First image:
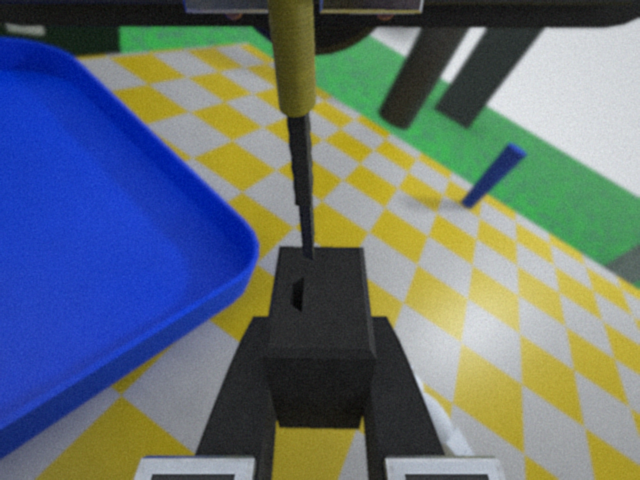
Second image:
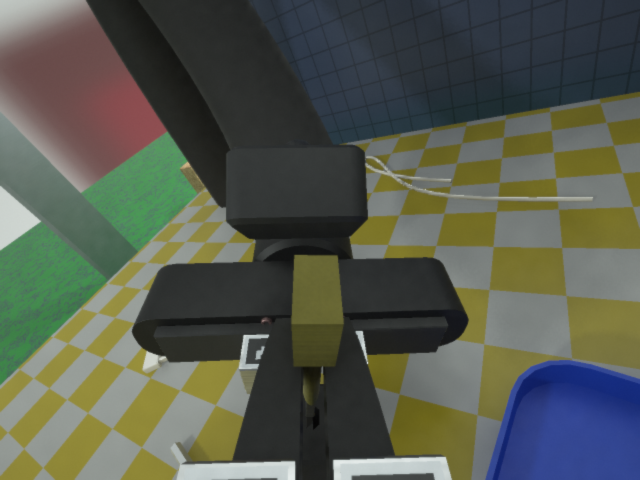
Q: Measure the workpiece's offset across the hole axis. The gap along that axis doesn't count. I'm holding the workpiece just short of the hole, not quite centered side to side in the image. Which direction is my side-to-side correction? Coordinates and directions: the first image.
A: Leftward.

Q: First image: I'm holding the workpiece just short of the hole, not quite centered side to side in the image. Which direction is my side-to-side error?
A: Rightward.

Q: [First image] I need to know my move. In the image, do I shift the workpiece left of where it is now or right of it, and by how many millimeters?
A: Left of it, 3 mm

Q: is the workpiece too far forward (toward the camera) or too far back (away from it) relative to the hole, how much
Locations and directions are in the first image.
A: too far back, 3 mm

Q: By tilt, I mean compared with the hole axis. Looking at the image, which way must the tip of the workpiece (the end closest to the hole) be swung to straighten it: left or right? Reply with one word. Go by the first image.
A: left

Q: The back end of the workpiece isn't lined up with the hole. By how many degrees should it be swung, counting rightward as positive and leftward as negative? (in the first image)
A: +2°

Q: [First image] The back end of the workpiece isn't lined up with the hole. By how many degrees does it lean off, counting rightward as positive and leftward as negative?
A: -2°

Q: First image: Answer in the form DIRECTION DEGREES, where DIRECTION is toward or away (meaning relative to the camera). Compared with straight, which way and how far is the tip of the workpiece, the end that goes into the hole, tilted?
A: toward 3

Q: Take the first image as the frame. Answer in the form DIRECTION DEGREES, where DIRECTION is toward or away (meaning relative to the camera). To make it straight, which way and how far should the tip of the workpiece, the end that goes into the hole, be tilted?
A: away 3
